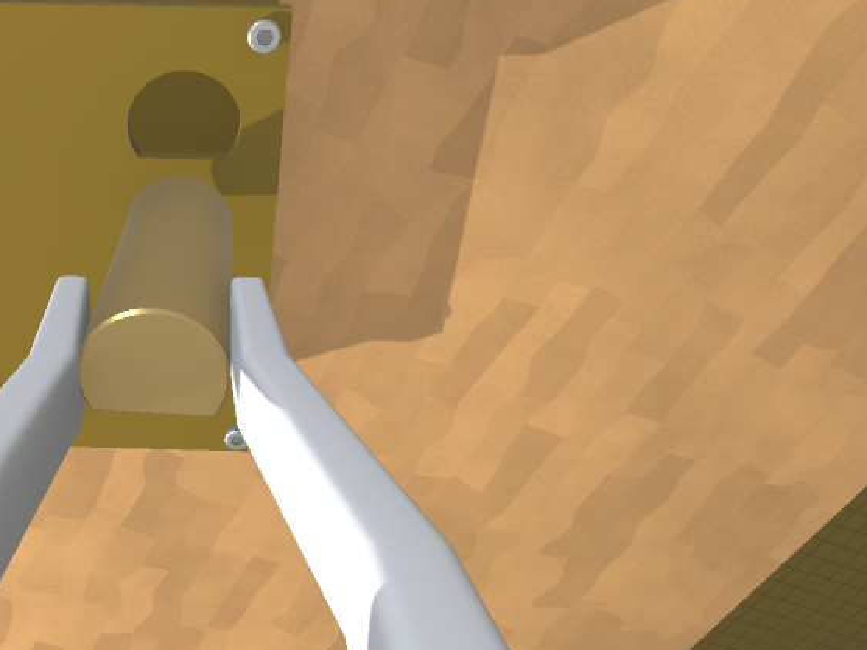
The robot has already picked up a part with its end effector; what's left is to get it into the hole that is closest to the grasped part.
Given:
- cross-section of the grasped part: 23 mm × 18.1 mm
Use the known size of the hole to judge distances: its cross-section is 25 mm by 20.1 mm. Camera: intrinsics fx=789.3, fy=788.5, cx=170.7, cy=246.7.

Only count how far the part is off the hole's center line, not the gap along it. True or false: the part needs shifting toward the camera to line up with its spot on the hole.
True
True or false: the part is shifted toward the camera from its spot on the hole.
False
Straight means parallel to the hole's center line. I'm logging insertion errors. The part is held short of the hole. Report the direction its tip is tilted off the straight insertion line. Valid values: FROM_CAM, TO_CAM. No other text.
FROM_CAM
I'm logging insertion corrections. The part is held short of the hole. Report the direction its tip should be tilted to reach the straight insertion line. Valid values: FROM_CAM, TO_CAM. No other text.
TO_CAM
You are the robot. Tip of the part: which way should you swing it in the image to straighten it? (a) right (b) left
b
